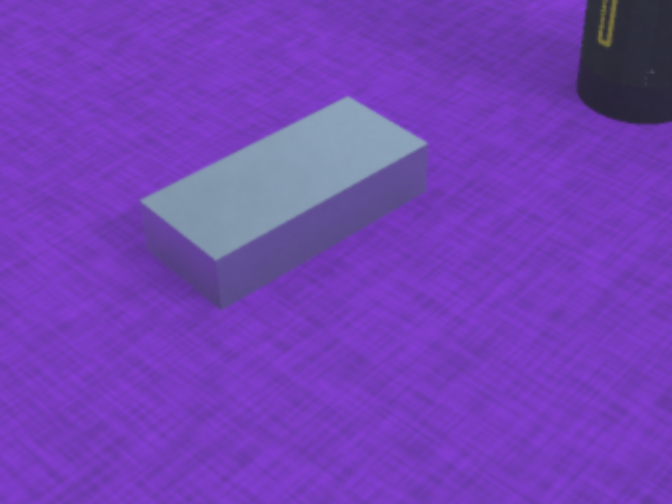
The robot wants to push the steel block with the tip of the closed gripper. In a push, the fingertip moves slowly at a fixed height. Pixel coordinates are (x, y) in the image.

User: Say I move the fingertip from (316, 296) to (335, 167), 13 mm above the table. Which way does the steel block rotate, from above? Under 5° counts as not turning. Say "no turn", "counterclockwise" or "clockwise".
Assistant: counterclockwise
